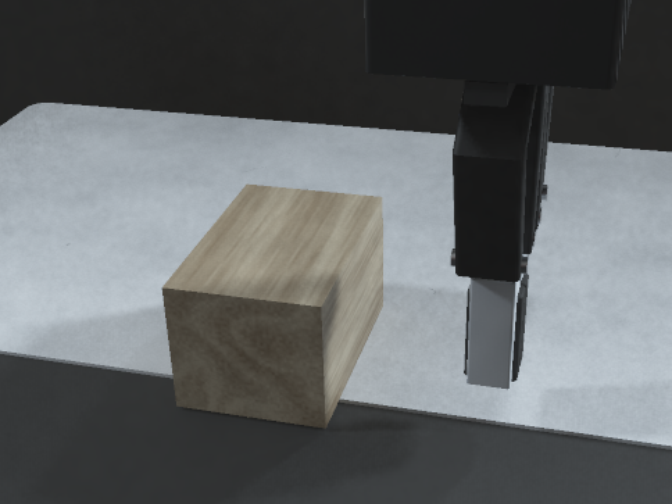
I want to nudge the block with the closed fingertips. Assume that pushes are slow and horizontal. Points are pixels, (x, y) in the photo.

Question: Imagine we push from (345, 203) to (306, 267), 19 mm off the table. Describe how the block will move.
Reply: It slides along with almost no turn.
